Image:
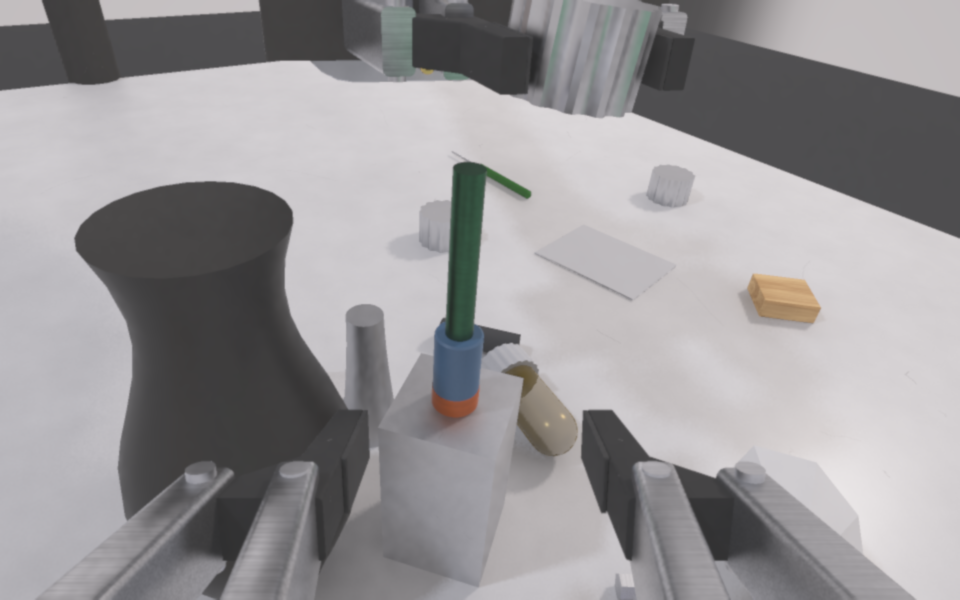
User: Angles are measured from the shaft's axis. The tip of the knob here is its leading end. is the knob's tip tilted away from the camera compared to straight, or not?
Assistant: no
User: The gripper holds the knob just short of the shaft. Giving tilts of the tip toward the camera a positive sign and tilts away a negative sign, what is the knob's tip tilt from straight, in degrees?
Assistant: +3°
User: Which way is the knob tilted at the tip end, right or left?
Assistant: Left
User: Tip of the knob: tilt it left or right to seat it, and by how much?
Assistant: Right by 6°
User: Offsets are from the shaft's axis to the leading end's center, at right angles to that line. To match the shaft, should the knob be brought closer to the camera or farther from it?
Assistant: Closer
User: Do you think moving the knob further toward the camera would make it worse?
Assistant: No
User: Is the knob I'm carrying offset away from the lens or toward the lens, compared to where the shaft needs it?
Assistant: It's offset away from the lens.
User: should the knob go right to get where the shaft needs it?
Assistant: no
